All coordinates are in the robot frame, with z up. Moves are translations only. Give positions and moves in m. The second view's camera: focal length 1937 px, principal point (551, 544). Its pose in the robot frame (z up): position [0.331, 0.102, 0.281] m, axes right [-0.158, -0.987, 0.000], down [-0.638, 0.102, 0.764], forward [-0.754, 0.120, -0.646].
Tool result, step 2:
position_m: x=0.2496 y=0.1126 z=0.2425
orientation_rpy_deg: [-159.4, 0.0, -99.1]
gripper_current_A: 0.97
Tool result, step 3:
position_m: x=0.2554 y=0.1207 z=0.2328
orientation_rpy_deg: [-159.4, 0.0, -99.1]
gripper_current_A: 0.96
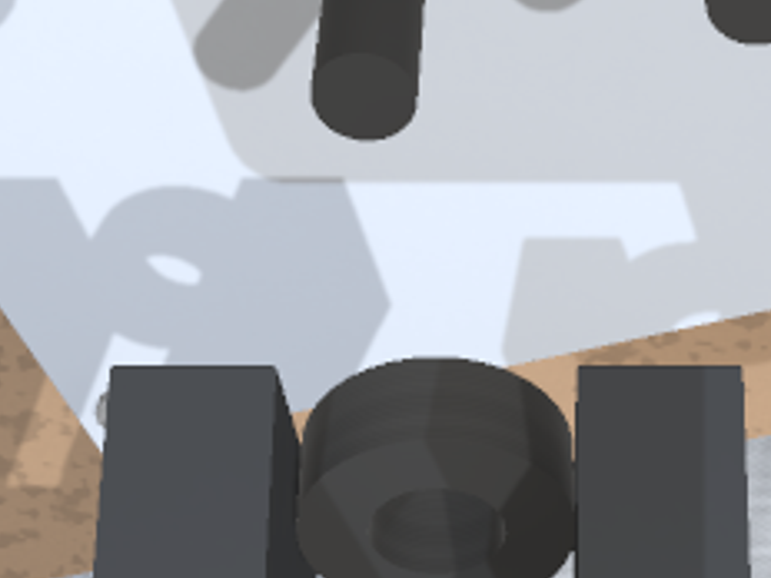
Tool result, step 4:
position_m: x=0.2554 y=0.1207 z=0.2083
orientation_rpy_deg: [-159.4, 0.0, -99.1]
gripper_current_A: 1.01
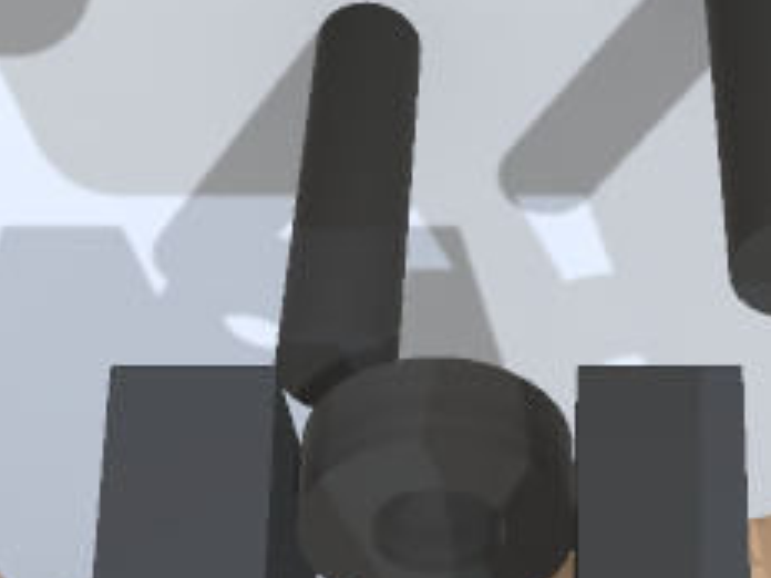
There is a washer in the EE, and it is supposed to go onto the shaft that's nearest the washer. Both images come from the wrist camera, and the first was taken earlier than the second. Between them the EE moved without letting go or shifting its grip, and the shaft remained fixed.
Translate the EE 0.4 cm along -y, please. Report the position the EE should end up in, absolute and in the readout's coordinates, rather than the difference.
x=0.2554 y=0.1167 z=0.2083
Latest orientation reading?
[-159.4, 0.0, -99.1]
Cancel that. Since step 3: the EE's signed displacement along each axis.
x=0.0000 y=0.0000 z=-0.0245
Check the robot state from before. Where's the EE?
x=0.2554 y=0.1207 z=0.2083
